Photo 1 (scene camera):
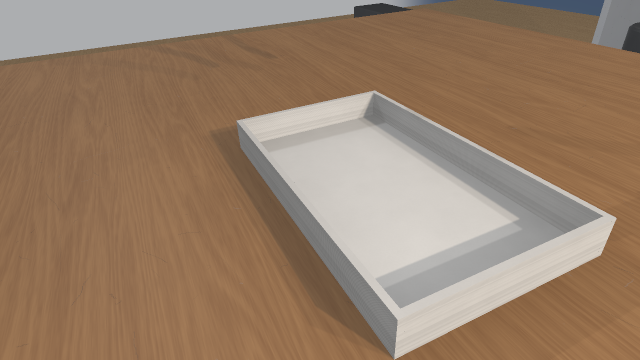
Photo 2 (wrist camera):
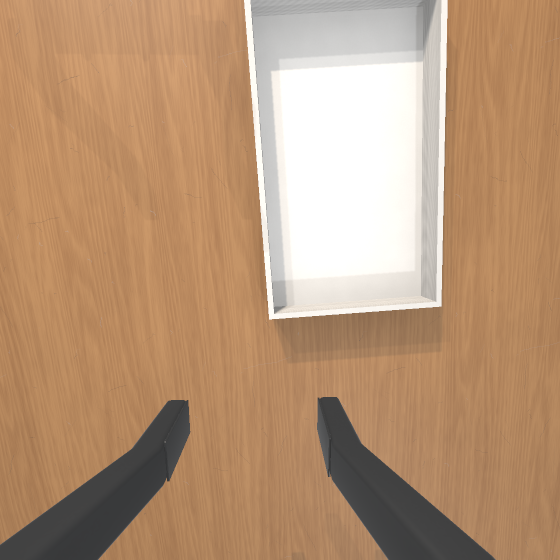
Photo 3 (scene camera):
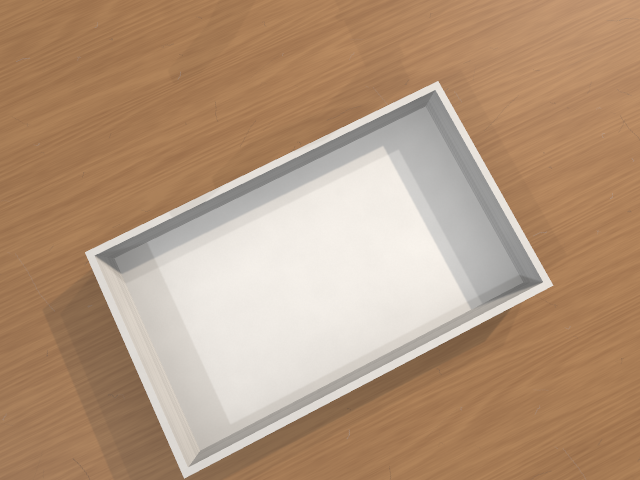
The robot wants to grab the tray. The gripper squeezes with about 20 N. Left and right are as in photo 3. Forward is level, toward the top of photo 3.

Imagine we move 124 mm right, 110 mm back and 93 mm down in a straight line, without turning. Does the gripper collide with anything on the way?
No
